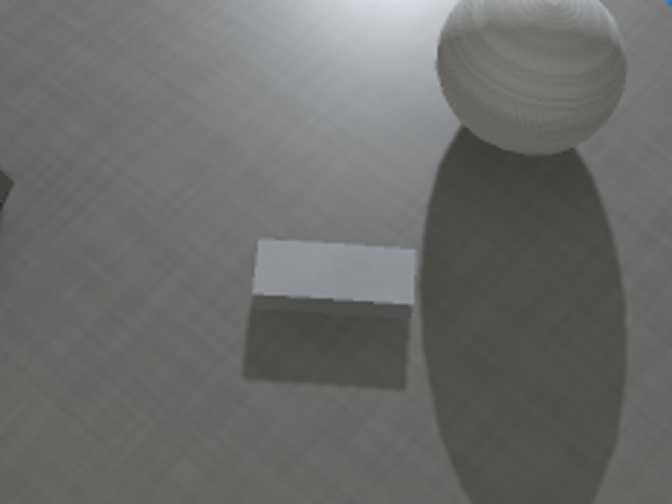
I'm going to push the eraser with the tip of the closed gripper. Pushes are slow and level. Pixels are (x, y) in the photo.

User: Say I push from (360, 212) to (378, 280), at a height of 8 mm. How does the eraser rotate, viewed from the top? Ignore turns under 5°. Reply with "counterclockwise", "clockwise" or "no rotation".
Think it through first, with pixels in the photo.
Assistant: In the photo, it goes mostly down.
The center of mass is at (334, 278).
The push's line passes right of the center of mass.
Pushing down, right of the center of mass, turns it clockwise.
Answer: clockwise
